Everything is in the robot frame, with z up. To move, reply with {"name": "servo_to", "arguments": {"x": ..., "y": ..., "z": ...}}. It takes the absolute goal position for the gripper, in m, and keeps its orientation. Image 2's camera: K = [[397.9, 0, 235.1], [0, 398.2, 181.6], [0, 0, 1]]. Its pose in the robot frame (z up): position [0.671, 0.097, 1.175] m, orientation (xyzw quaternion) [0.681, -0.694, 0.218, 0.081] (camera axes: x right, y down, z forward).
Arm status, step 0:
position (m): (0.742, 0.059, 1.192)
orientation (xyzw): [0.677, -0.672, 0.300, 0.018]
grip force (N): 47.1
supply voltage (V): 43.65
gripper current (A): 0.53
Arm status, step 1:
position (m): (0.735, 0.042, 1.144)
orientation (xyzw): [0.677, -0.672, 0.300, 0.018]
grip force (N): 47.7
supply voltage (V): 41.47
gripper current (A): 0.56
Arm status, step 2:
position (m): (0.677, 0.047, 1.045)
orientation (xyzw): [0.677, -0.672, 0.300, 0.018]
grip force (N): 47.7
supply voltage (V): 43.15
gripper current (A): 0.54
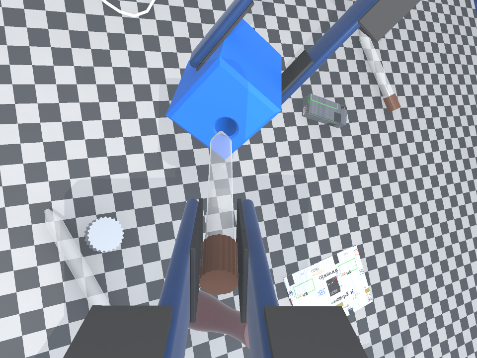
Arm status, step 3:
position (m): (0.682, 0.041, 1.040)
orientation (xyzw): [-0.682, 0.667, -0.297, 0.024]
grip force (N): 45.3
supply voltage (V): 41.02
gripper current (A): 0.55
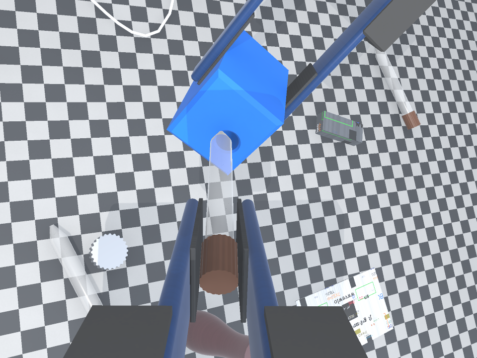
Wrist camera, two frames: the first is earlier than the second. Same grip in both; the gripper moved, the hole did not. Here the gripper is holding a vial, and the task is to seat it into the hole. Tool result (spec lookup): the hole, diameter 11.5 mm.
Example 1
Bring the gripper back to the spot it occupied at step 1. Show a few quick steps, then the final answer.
Now at (0.682, 0.041, 1.040)
Move by (0.053, 0.001, 0.104)
x: 0.682 + 0.053 = 0.735
y: 0.041 + 0.001 = 0.042
z: 1.040 + 0.104 = 1.144
Answer: {"name": "servo_to", "arguments": {"x": 0.735, "y": 0.042, "z": 1.144}}

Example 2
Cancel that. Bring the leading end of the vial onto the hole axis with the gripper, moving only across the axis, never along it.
{"name": "servo_to", "arguments": {"x": 0.678, "y": 0.037, "z": 1.038}}

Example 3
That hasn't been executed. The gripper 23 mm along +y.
{"name": "servo_to", "arguments": {"x": 0.682, "y": 0.064, "z": 1.040}}
